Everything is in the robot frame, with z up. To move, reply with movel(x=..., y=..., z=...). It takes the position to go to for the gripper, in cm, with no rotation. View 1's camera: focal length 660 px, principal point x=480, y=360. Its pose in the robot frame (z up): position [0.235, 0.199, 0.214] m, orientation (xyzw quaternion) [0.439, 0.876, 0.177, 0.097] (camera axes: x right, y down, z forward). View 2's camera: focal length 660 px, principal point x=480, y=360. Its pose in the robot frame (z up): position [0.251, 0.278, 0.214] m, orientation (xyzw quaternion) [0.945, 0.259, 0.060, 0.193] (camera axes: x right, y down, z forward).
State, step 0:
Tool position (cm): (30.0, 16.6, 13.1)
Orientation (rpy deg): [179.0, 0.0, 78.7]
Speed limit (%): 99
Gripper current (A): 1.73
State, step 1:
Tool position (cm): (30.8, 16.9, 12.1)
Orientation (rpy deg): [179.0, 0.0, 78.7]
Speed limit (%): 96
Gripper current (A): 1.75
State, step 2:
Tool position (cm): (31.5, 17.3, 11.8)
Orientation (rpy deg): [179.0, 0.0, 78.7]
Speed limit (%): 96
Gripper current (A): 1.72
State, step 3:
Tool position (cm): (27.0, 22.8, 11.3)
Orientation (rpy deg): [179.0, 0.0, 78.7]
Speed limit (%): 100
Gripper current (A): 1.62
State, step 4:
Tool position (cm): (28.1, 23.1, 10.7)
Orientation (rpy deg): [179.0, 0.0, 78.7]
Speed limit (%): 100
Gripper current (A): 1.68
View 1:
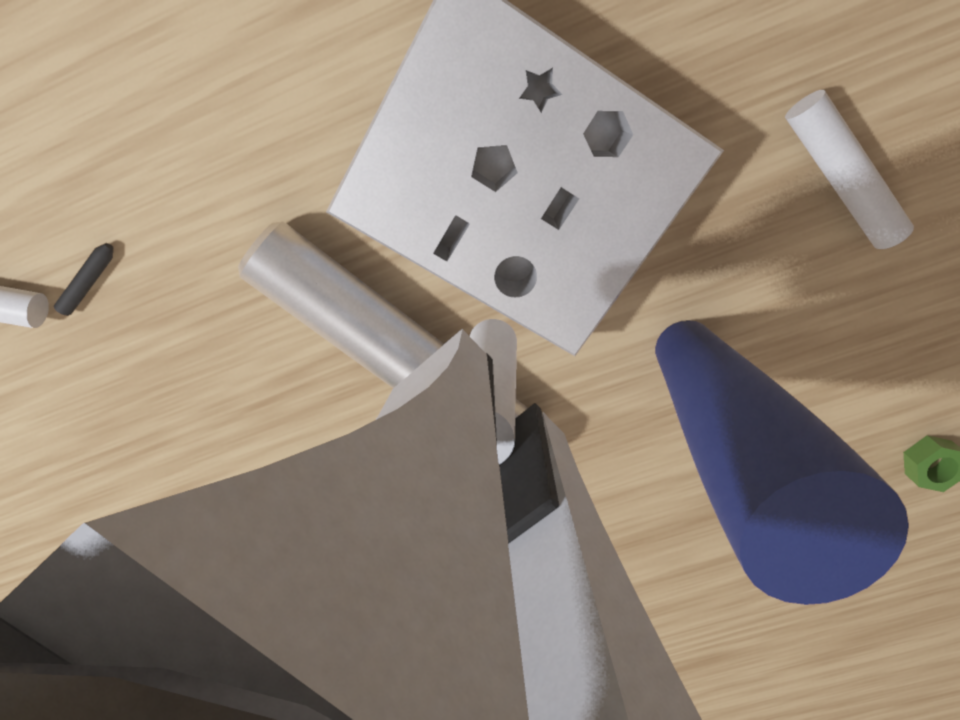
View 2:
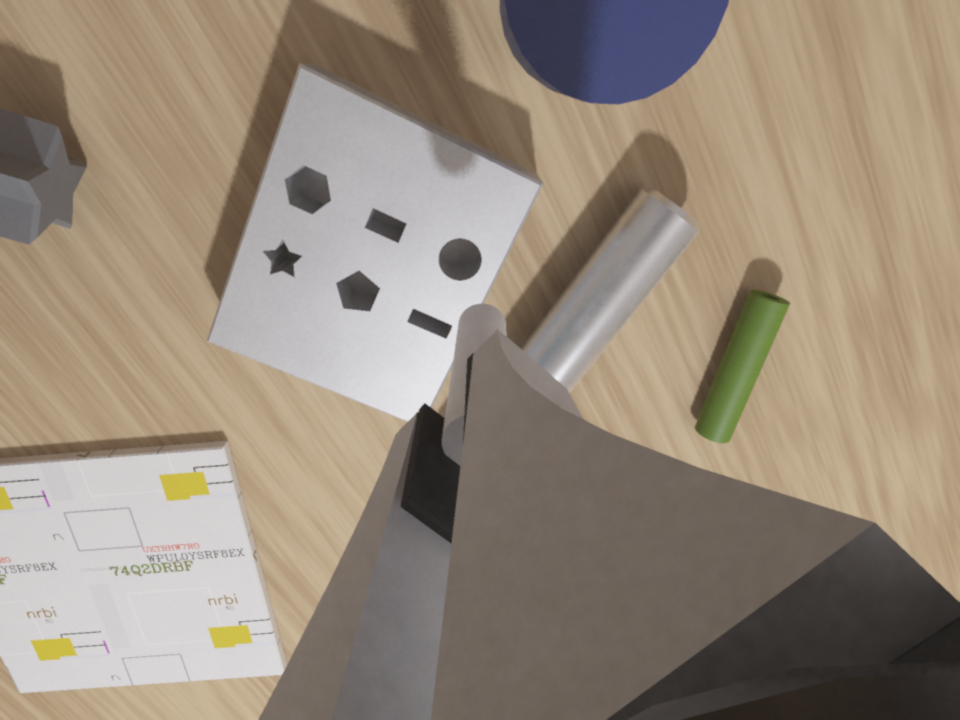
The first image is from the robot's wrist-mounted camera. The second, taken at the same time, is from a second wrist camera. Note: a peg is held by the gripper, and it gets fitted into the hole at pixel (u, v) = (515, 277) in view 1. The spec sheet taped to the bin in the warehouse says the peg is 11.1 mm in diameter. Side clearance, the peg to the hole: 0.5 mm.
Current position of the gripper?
(28.1, 23.1, 10.7)

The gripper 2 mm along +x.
movel(x=28.3, y=23.1, z=10.7)

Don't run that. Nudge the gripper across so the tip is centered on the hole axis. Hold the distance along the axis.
movel(x=27.3, y=23.3, z=10.7)

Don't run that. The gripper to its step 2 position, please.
movel(x=31.5, y=17.3, z=11.8)

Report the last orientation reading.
[179.0, 0.0, 78.7]
